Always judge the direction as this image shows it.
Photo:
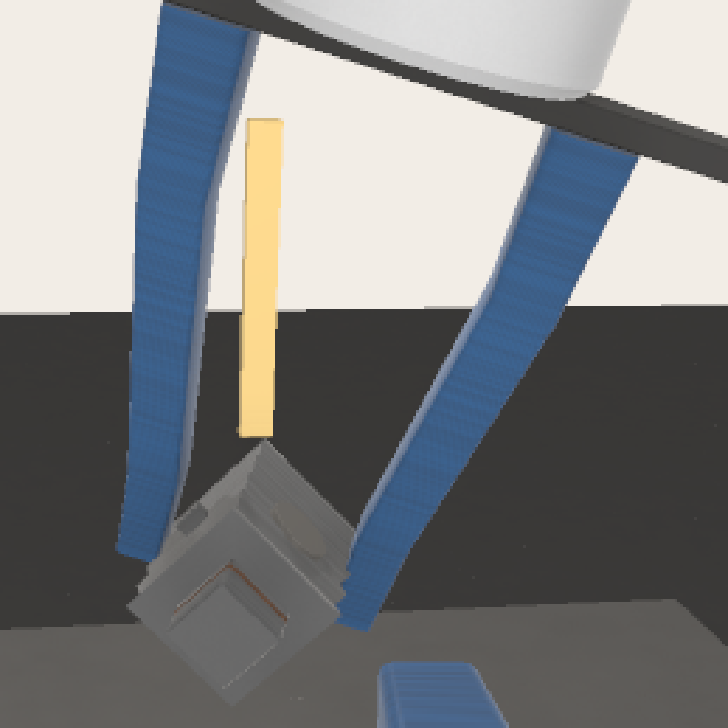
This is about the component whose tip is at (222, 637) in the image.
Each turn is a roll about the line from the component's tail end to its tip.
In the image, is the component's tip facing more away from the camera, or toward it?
toward
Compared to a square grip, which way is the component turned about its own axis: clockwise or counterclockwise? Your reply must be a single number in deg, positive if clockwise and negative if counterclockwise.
+29
